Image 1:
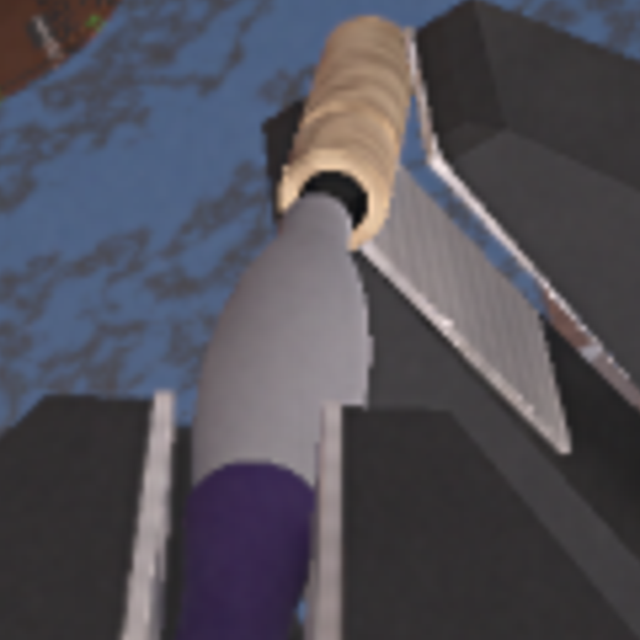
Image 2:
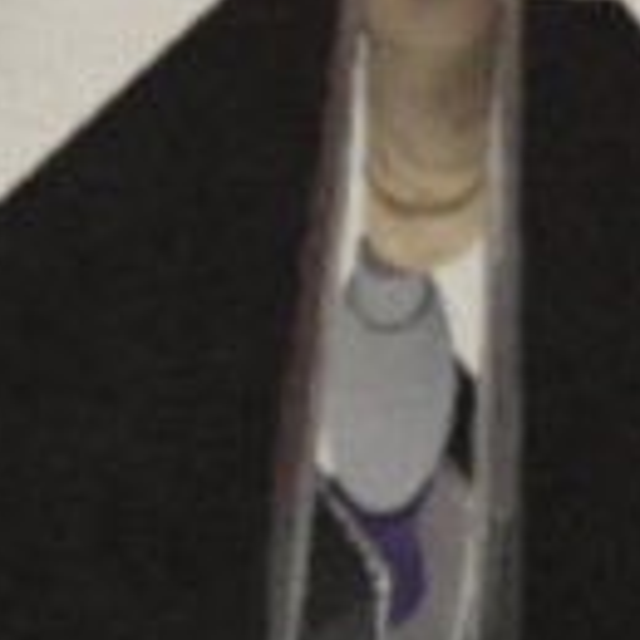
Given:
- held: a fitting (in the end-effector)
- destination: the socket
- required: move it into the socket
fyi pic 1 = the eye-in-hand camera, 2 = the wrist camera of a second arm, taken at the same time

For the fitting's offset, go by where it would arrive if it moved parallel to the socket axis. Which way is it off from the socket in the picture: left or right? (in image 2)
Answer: Left
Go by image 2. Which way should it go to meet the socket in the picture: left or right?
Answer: Right
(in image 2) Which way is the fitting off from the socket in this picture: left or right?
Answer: left
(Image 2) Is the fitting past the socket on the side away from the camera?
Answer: Yes
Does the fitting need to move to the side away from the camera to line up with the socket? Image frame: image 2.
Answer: No
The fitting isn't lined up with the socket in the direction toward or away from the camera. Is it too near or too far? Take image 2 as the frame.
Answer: Too far
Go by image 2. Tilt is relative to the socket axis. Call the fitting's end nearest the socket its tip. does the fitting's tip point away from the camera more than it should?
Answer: yes
